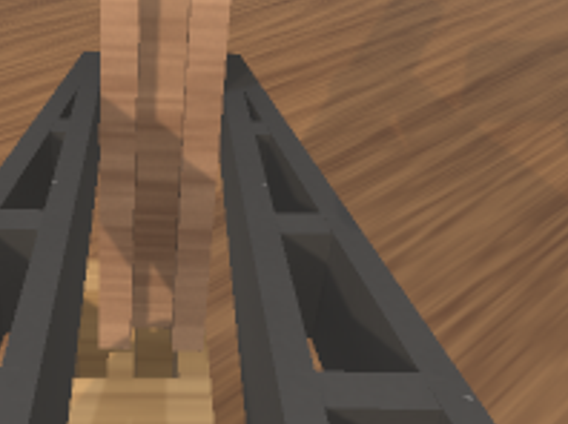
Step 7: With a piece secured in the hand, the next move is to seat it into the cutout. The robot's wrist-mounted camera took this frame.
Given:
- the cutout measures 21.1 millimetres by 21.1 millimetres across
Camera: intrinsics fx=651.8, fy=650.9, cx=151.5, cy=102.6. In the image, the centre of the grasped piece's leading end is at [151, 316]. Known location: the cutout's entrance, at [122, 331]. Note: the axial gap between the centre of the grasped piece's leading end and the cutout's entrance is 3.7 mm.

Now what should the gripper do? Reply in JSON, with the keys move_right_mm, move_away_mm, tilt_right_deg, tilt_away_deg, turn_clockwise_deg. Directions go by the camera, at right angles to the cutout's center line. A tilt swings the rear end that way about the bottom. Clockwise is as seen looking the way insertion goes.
{"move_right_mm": -5.6, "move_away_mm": -0.1, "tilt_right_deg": -2, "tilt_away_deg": -8, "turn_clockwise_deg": -1}
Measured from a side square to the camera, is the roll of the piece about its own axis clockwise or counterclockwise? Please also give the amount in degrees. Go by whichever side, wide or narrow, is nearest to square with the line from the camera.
Counterclockwise, 1 degree
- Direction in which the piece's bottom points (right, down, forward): [-0.03, 0.93, 0.37]
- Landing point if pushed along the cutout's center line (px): [151, 330]
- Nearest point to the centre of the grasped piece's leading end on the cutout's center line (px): [122, 317]
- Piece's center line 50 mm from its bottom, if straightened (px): [154, 85]
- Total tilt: 8 degrees
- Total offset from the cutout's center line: 5.6 mm
